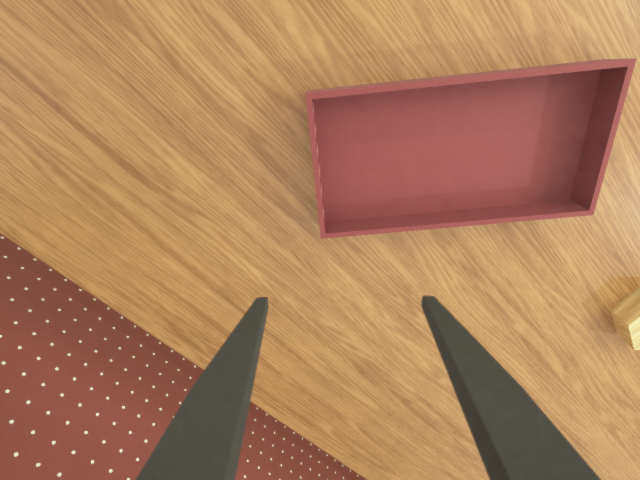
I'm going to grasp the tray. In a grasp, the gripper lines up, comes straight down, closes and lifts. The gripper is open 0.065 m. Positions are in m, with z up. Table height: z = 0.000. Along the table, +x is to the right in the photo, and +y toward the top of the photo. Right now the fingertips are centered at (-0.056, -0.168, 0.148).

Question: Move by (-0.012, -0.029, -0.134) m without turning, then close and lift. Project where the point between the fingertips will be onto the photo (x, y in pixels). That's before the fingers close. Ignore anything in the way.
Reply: (318, 228)

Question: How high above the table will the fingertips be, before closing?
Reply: 0.014 m

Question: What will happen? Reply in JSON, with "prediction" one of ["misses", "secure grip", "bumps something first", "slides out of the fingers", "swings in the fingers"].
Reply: {"prediction": "bumps something first"}
